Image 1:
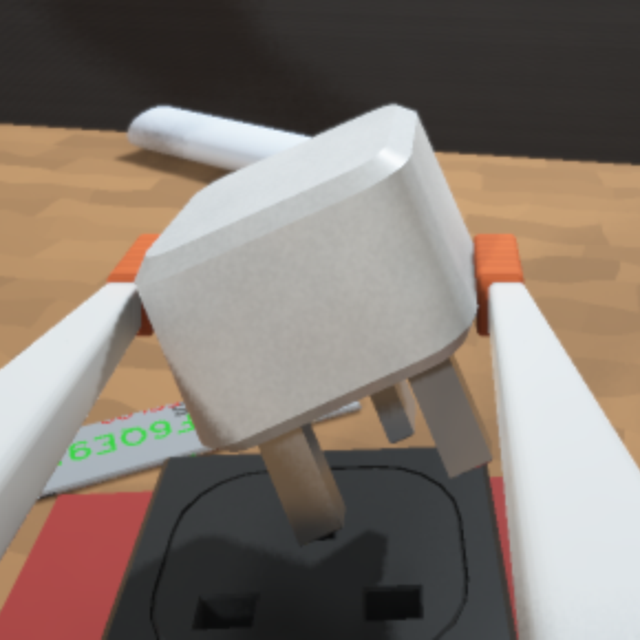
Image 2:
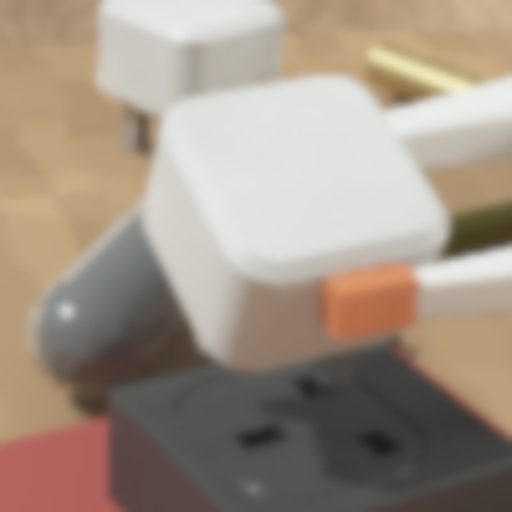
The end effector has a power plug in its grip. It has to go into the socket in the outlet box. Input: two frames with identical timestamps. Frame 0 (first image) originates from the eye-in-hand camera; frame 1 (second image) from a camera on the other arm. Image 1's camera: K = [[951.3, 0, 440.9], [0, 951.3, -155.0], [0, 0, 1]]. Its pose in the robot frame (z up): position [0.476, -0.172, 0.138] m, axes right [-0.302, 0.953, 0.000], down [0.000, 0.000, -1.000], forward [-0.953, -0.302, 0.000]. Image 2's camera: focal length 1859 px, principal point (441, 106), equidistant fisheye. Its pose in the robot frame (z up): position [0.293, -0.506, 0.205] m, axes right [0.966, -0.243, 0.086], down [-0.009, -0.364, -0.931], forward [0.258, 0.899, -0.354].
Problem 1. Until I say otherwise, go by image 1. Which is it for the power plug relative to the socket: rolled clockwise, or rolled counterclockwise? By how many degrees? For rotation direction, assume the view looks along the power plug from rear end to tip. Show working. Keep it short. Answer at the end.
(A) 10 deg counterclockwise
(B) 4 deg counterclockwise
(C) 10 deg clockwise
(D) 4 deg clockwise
Across its tip, its midline runs from (313, 495) to (490, 415)
Matched to the socket, that would run from (312, 498) to (490, 412)
So it's rolled about 4° clockwise
Answer: D
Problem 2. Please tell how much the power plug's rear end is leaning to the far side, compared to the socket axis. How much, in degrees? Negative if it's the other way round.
+5
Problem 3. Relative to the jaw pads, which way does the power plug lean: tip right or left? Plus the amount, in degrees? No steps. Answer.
24 deg right
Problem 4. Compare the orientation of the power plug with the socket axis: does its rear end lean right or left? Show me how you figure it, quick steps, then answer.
Tip at (402, 455)
30 mm back along its center line: (320, 262)
If it were straight, that would be at (402, 249)
The difference has a component of 81.6 px left
At about 6.85 px/mm, that's 81.6 / 6.85 = 11.9 mm
Its rear end leans asin(11.9 / 30) = 23° that way, so its tip points right
Answer: left
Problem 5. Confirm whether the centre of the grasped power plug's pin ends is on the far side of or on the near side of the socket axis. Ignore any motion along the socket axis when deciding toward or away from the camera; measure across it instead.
far side
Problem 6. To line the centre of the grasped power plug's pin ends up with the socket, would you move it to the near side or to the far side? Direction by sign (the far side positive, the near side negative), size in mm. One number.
-1.3
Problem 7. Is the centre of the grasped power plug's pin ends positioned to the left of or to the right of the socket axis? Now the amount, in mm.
12.6 mm right
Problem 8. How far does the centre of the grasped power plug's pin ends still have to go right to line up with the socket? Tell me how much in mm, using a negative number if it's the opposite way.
-12.6
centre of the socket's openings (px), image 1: (315, 553)
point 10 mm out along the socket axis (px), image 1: (315, 483)
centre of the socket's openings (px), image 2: (299, 426)
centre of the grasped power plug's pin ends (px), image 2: (258, 334)
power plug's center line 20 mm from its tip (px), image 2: (279, 261)
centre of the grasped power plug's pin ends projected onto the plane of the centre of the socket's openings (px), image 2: (255, 396)
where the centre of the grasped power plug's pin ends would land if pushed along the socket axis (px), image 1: (402, 541)
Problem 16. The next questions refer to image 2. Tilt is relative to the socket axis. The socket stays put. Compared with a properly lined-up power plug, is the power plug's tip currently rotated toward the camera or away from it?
The tip is rotated 22° away from the camera.
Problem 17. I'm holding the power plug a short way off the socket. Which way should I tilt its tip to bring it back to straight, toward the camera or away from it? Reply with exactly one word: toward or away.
toward
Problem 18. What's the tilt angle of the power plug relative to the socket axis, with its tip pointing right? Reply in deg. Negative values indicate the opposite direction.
-9
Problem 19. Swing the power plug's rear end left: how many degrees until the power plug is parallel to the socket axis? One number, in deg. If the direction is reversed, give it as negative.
+9
